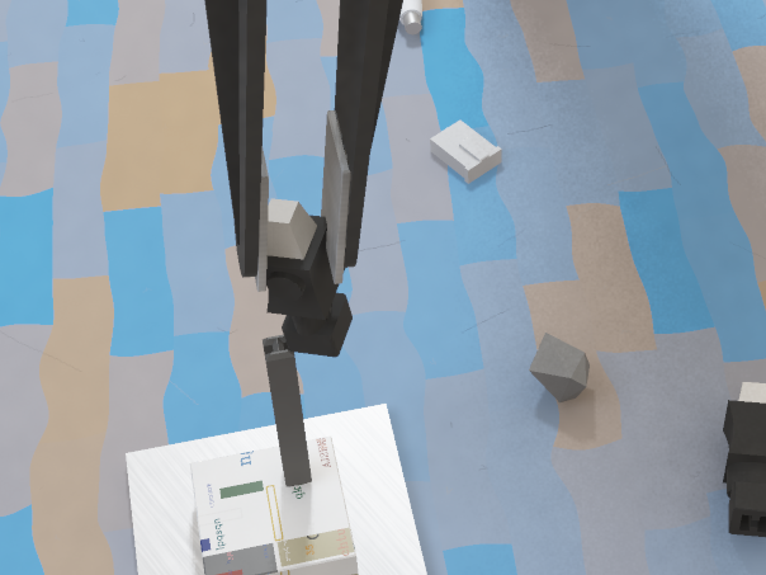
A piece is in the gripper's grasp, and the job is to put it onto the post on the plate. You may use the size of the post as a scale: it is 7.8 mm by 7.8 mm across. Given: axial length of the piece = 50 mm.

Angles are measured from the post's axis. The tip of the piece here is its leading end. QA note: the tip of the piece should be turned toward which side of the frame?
Left

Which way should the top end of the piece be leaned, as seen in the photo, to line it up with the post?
Right

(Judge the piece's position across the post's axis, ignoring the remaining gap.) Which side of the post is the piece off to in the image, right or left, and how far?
Right, 11.8 mm

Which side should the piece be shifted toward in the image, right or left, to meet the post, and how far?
Left, 11.8 mm

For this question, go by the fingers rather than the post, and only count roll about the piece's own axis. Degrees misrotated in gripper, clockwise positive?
+27.6°

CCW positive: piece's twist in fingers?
-27.6°

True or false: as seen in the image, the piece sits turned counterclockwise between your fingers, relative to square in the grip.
False

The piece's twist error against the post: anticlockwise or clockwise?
The twist error is clockwise.
